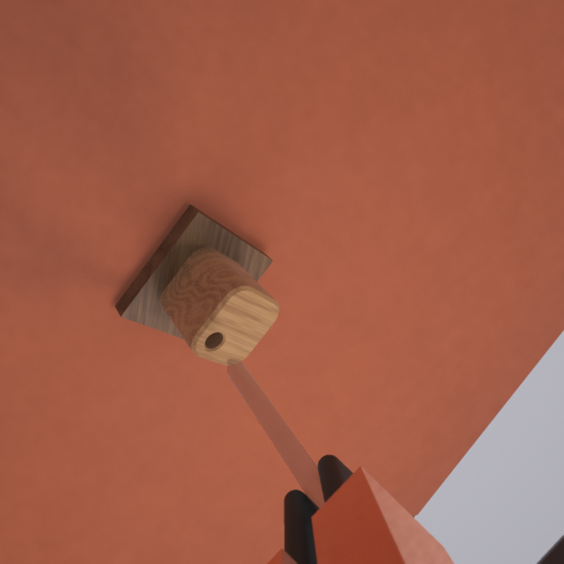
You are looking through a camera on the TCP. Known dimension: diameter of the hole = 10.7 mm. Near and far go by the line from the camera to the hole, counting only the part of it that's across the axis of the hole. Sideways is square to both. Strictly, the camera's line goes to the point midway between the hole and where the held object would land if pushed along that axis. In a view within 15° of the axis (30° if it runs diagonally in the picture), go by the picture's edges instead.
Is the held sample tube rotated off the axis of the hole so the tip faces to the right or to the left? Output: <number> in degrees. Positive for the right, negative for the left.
+2
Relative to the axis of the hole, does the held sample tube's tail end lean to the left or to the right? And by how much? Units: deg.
2° left
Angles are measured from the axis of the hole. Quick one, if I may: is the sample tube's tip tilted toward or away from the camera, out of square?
Away
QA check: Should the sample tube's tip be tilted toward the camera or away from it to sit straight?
The tip should be tilted 9° toward the camera.
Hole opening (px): [215, 341]
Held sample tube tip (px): [229, 360]
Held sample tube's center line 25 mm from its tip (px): [250, 390]
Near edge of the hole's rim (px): [210, 336]
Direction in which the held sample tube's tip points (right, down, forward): [-0.47, -0.44, 0.77]
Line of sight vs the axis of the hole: 49°
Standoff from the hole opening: 15.9 mm
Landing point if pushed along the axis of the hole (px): [215, 341]
